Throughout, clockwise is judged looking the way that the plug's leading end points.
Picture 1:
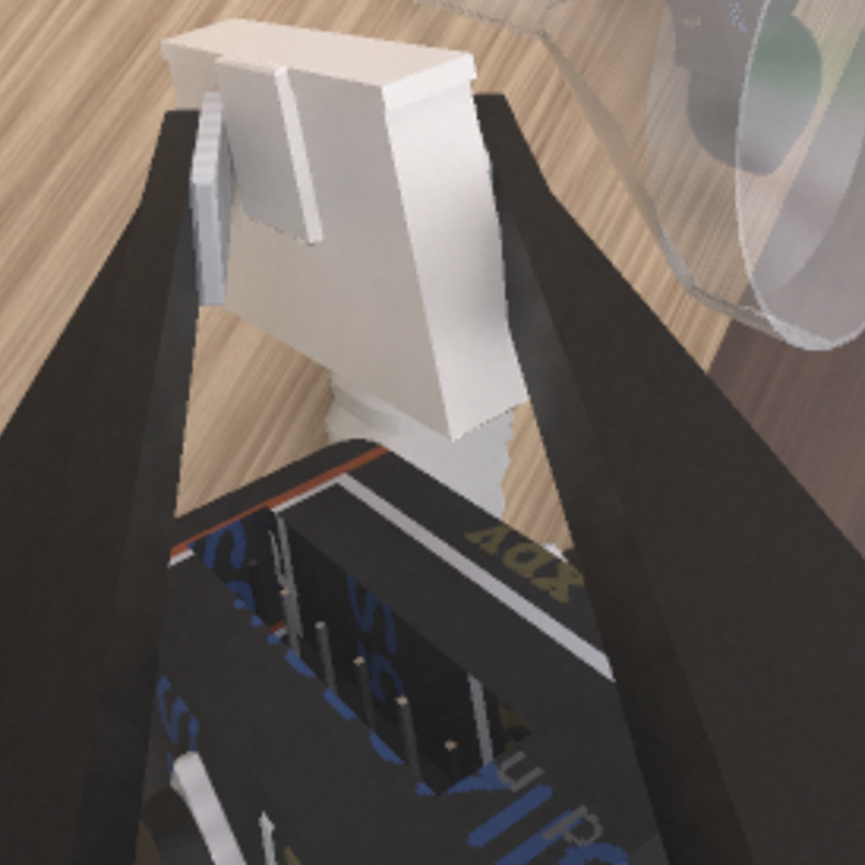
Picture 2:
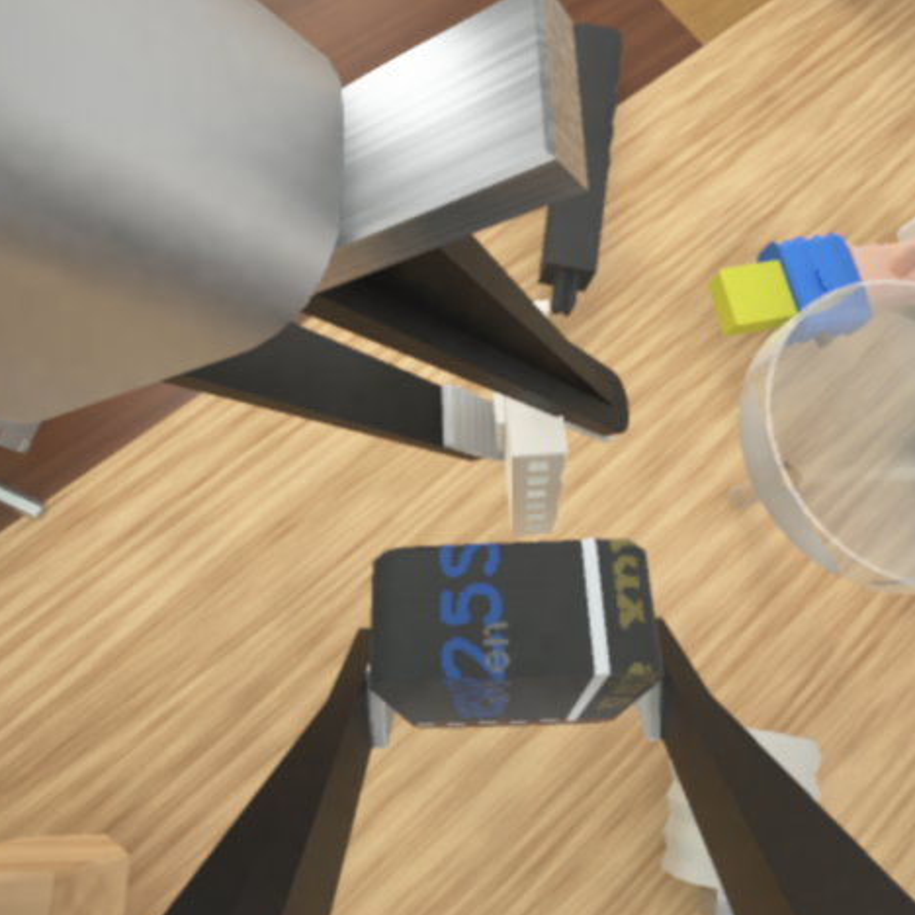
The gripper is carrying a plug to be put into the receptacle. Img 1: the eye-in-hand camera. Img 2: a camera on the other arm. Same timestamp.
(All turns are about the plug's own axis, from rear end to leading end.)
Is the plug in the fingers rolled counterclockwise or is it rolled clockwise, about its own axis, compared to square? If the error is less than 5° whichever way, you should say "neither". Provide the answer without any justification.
Counterclockwise
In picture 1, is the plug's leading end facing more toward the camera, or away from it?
Away
